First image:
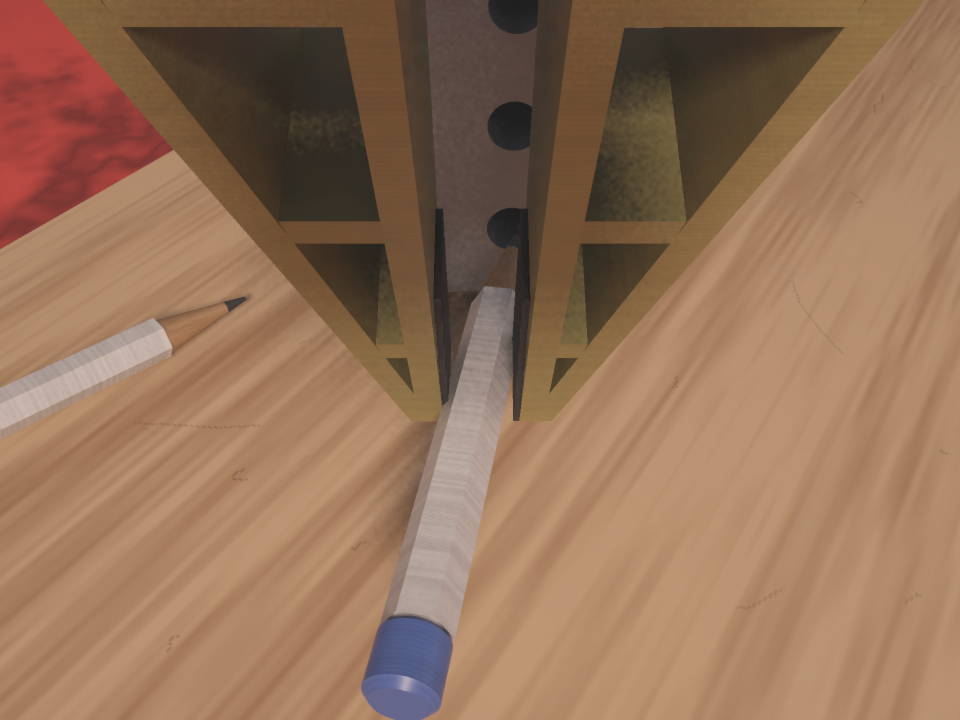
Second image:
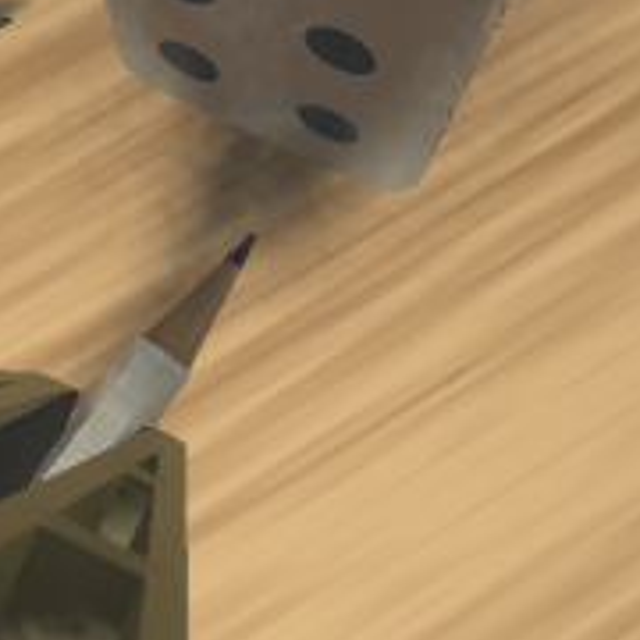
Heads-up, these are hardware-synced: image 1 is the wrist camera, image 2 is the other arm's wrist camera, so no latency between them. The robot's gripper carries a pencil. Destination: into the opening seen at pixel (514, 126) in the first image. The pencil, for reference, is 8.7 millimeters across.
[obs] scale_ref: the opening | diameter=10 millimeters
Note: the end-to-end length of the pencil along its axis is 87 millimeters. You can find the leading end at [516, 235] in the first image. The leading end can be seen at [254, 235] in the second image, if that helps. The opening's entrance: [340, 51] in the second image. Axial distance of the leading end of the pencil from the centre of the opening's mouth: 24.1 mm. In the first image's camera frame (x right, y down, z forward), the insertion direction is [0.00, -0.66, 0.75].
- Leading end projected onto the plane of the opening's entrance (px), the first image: [512, 164]
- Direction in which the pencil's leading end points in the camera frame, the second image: [0.58, -0.79, 0.17]
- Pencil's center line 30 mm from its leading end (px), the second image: [113, 423]
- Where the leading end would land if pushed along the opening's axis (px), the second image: [334, 78]
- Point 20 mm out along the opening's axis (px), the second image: [271, 186]

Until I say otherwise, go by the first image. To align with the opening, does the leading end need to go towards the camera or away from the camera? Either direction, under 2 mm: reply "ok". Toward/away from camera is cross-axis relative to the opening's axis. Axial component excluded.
Towards

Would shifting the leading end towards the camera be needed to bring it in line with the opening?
Yes

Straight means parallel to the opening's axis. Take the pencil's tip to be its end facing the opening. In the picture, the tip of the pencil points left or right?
right

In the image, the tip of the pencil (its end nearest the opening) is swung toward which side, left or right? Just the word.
right

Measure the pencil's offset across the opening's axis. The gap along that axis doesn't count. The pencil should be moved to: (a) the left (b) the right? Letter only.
b

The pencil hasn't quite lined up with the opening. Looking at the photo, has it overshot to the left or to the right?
It has overshot to the left.
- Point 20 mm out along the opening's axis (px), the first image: [517, 183]

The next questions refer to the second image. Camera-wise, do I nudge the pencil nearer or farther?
nearer

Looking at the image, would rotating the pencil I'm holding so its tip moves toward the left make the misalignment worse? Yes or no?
No

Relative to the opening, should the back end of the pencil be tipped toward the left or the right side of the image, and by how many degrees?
Toward the right side, 10 degrees
